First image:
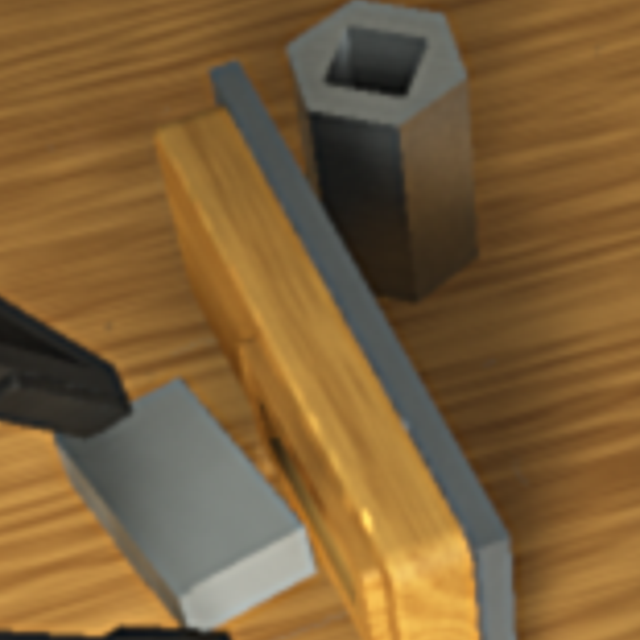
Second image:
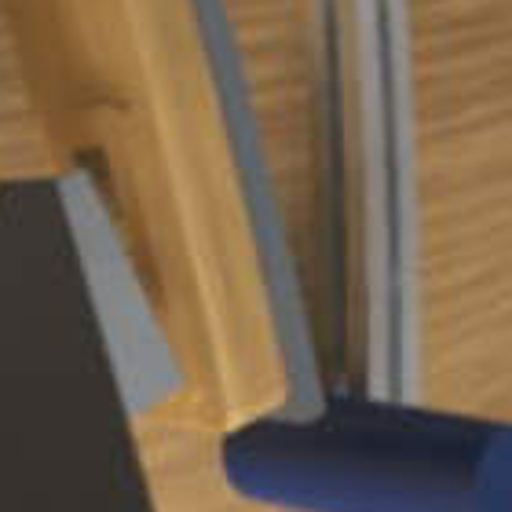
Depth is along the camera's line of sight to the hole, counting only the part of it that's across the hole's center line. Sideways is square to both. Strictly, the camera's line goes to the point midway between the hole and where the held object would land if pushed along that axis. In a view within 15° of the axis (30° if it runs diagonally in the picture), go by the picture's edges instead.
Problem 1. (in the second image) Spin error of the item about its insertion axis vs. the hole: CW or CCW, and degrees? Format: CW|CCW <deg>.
CCW 5
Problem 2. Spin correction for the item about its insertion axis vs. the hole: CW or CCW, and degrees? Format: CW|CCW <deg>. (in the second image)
CW 5
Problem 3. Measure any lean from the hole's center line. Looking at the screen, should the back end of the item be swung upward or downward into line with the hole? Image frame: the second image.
upward
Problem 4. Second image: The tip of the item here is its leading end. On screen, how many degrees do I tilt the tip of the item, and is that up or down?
9°, down
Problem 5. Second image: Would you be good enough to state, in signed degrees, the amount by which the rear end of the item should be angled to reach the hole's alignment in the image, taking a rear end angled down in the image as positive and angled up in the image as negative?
-9°
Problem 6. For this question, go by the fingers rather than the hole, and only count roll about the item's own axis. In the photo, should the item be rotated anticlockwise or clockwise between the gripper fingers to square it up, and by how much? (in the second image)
It should be rotated 27° clockwise between the fingers.
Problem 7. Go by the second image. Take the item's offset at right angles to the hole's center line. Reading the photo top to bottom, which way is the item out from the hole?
Toward the bottom
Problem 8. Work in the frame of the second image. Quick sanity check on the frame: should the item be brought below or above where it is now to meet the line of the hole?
Above
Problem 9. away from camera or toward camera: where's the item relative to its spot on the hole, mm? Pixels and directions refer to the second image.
toward camera, 10.6 mm
